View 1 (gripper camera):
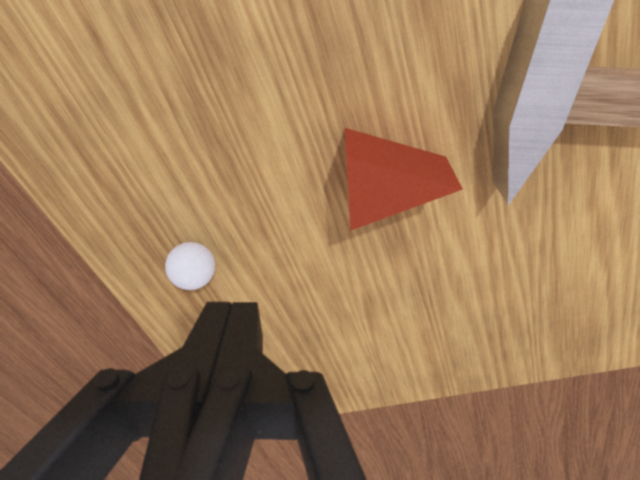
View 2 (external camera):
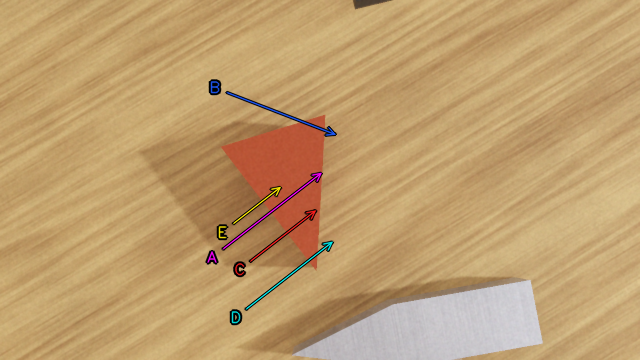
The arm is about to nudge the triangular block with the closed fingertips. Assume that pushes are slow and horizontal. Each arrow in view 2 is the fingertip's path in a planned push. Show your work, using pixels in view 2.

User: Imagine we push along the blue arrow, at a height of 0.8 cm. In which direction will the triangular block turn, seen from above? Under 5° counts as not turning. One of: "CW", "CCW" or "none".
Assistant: Center of mass: (289, 180)
Path: (227, 92) to (334, 134)
Looking along the push, its line passes 3.0 cm left of the center of mass.
Pushing on the left turns it clockwise.
Answer: CW
